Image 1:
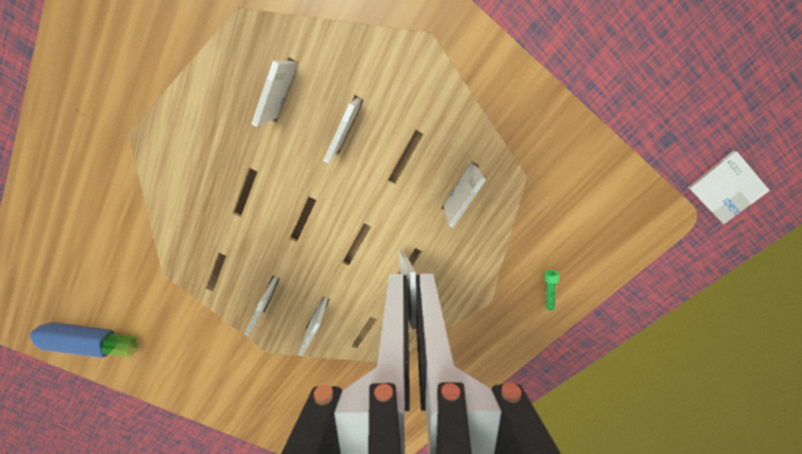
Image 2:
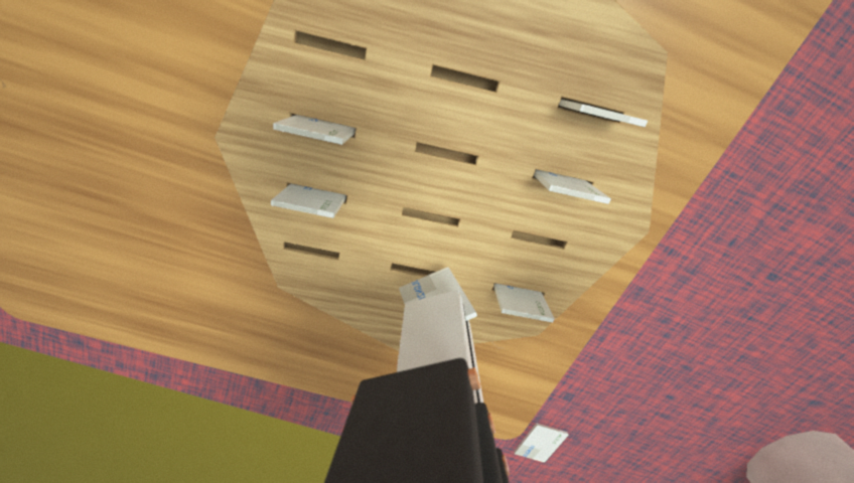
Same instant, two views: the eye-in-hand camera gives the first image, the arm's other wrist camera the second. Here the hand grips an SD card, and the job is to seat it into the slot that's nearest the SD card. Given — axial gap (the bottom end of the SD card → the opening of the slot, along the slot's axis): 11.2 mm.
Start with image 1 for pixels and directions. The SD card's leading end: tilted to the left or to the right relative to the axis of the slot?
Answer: Left
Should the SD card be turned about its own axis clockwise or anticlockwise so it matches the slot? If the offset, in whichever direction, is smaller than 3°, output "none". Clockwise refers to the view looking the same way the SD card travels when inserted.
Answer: Clockwise
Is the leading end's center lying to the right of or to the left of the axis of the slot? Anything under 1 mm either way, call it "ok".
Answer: Left
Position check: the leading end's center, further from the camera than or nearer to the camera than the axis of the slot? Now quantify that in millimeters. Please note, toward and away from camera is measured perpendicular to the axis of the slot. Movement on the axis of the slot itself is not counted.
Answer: Nearer, 4.1 mm
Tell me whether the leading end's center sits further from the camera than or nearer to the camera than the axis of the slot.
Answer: Nearer
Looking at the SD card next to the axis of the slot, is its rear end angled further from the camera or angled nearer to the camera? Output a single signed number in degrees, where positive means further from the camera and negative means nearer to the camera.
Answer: -15
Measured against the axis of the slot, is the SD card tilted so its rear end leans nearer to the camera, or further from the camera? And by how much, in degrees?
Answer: Nearer, 15°
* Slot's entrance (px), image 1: (406, 268)
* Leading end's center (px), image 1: (402, 274)
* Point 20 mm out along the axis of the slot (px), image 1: (406, 292)
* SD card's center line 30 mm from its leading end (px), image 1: (412, 299)
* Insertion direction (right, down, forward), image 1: [0.00, -0.44, 0.90]
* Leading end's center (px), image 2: (424, 278)
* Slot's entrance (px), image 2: (417, 272)
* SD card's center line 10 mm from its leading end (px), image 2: (430, 292)
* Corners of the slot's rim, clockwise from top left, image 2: (391, 263), (444, 273), (442, 280), (390, 270)
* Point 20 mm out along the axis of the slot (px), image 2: (416, 295)
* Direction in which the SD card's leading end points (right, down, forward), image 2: [-0.28, -0.48, 0.83]
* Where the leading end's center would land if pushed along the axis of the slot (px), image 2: (424, 266)
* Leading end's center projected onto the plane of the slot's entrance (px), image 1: (402, 262)
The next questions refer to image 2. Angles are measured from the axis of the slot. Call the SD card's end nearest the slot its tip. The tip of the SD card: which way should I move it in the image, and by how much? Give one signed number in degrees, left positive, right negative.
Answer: -17°
